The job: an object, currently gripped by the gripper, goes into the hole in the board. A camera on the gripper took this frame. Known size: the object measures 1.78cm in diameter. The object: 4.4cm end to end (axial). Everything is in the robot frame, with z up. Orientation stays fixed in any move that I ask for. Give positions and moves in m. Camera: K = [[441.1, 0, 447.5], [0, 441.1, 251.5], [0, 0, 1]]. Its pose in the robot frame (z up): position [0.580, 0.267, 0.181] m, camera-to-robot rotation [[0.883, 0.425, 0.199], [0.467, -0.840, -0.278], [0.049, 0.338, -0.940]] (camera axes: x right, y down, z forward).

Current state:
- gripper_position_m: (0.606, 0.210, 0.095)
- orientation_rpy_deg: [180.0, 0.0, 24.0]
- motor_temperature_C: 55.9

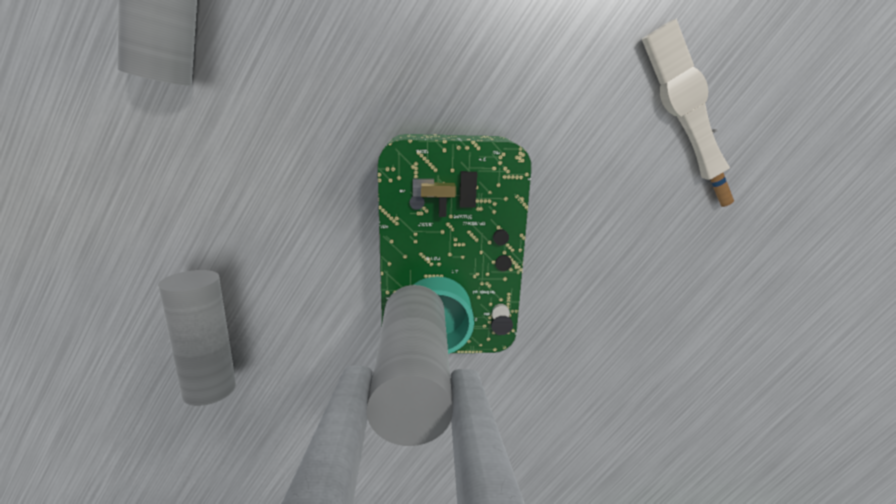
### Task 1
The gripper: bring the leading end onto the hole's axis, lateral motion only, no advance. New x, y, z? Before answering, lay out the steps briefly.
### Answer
Now at (0.606, 0.210, 0.095)
Move by (0.008, -0.001, 0.000)
x: 0.606 + 0.008 = 0.614
y: 0.210 - 0.001 = 0.209
z: 0.095 + 0.000 = 0.095
=> (0.614, 0.209, 0.095)
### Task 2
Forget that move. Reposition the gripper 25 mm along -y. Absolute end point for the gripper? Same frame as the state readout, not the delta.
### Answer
(0.606, 0.185, 0.095)
